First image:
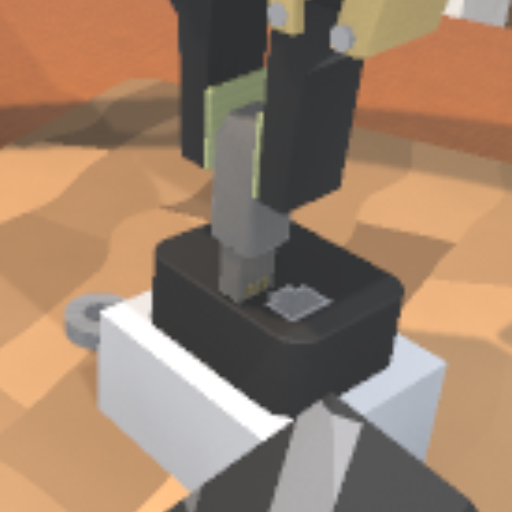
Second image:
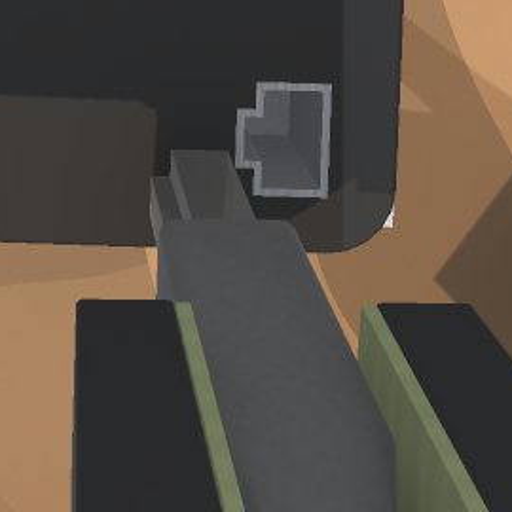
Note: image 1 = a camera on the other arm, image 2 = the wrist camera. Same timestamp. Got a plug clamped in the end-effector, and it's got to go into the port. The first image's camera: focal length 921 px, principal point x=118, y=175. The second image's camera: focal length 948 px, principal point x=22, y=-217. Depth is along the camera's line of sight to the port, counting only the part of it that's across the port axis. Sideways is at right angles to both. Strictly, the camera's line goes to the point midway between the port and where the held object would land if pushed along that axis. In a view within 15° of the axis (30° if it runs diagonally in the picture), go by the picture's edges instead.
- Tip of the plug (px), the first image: x=245, y=288
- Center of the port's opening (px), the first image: x=298, y=302
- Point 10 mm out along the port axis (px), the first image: x=303, y=267
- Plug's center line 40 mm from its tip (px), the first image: x=256, y=143
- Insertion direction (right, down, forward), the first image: [-0.03, 0.90, 0.44]
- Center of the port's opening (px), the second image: x=292, y=140
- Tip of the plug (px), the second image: x=196, y=195
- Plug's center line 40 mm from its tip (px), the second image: x=294, y=494
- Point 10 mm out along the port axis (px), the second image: x=315, y=180
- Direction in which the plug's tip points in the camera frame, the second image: [0.00, -0.14, 0.99]
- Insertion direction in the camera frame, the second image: [0.03, -0.06, 1.00]
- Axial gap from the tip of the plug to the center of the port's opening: 0.0007 m
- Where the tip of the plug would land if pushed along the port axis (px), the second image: x=195, y=192
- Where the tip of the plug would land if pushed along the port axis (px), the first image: x=245, y=290
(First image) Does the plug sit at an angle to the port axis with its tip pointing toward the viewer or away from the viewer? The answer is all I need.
Away
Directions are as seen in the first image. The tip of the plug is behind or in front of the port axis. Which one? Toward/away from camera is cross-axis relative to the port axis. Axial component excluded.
Behind
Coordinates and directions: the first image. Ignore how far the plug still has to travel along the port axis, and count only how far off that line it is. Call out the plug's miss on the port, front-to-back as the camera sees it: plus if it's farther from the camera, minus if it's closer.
+2.0 mm
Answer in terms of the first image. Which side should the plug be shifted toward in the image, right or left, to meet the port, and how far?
Right, 12.8 mm
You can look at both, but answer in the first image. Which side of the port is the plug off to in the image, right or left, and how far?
Left, 12.8 mm
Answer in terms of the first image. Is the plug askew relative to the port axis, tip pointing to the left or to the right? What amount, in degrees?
Right, 1.3°
